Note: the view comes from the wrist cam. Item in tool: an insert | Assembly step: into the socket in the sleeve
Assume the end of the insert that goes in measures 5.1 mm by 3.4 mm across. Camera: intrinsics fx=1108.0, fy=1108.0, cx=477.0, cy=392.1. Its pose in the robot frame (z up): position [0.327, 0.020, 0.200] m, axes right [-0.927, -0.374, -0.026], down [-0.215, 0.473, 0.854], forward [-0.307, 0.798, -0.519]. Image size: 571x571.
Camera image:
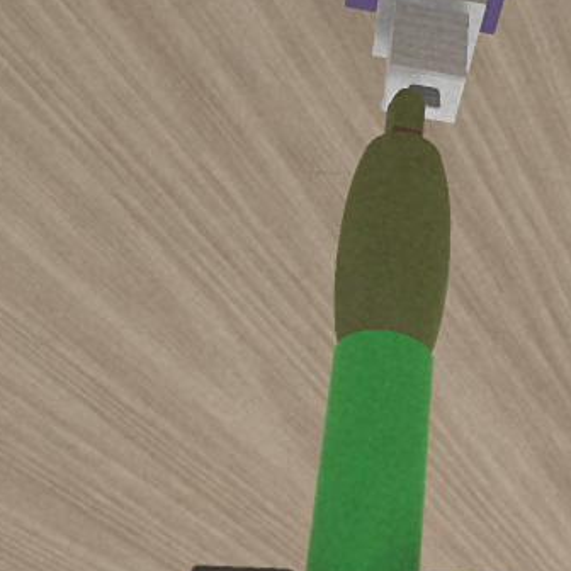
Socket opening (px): [422, 96]
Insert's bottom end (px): [409, 95]
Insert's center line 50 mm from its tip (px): [378, 415]
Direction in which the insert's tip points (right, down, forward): [0.03, -0.83, 0.56]
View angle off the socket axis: 44 degrees
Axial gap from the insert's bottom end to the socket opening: 3.2 mm
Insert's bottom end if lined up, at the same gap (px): [421, 113]
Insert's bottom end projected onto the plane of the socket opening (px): [410, 78]
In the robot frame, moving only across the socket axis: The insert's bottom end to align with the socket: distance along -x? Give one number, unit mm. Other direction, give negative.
2.5
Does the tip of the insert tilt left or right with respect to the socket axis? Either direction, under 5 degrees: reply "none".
none
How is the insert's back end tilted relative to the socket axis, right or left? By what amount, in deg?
Left, 1 degree
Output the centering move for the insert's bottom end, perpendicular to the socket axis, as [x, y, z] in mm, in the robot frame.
[-2.5, 2.3, 0.0]
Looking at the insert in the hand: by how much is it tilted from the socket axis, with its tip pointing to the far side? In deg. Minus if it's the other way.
2
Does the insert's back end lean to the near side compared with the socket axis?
Yes
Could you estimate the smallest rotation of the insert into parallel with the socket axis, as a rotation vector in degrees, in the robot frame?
[-2, -1, 0]
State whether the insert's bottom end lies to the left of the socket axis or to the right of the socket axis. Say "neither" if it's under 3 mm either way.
neither
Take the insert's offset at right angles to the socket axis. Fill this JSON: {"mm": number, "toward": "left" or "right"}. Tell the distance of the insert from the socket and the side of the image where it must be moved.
{"mm": 1.8, "toward": "right"}
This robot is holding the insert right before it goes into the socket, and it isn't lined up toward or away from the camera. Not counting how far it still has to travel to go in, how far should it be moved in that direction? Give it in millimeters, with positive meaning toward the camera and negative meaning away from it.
-2.9 mm
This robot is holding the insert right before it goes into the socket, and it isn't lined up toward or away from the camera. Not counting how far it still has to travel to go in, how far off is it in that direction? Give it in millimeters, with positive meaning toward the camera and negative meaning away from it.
+2.9 mm
